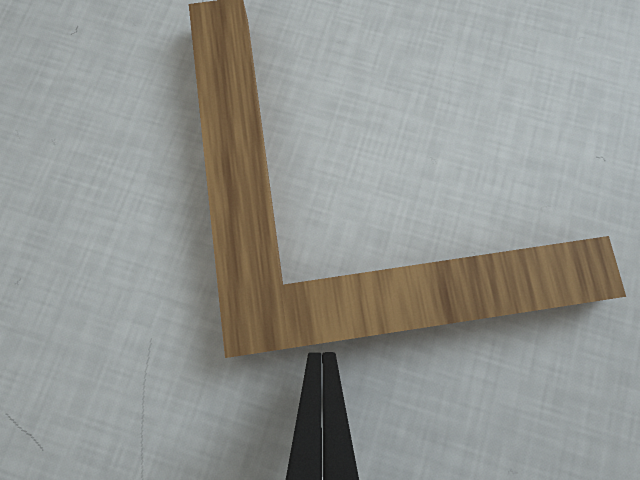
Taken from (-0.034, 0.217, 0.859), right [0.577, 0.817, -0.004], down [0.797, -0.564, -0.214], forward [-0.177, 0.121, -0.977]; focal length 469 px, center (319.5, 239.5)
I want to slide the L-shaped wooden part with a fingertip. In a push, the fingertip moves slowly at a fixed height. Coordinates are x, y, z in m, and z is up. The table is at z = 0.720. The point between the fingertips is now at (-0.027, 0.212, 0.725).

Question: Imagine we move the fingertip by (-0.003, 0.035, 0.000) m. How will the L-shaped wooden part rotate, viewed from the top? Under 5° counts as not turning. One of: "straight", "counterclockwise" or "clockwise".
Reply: counterclockwise
